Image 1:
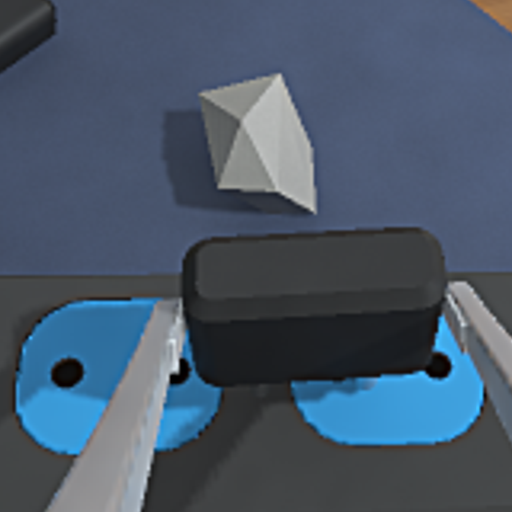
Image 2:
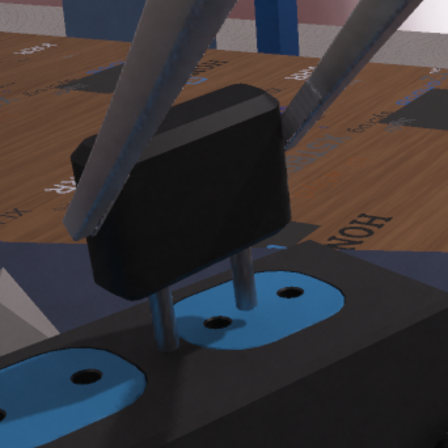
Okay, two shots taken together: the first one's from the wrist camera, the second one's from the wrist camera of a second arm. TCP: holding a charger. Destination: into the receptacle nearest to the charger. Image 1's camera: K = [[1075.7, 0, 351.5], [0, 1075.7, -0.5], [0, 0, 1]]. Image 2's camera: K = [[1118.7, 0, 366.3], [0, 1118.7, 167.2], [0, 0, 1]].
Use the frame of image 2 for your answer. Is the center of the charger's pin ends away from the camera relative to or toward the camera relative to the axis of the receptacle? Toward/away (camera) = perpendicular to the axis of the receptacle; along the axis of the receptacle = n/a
toward
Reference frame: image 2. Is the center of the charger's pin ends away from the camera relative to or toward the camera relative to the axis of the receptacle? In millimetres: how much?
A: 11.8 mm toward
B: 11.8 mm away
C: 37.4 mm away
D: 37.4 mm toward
A
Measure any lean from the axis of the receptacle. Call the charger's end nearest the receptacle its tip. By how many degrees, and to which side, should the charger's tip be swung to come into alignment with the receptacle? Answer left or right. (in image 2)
3 degrees, left
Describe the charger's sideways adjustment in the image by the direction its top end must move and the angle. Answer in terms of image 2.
Right, 3°
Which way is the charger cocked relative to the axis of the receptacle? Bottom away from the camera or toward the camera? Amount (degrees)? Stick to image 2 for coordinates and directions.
5 degrees away
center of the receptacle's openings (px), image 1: x=387, y=366
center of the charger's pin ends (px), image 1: x=312, y=383
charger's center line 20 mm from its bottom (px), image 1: x=313, y=334
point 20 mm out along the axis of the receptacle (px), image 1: x=404, y=312
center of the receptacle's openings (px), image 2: x=255, y=307
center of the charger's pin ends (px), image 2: x=208, y=327
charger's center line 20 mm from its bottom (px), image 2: x=195, y=235
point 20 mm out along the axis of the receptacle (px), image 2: x=248, y=215
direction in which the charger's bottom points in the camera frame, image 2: [0.07, 0.91, 0.41]
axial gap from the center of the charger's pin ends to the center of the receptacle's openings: 2.2 mm
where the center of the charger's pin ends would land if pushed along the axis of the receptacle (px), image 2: x=209, y=337
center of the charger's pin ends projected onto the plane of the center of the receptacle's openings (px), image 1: x=311, y=388
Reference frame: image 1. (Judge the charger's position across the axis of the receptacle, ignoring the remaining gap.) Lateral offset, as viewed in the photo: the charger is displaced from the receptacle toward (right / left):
Left
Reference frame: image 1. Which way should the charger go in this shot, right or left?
It should go right.
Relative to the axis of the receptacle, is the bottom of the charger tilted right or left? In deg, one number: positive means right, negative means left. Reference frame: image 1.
4
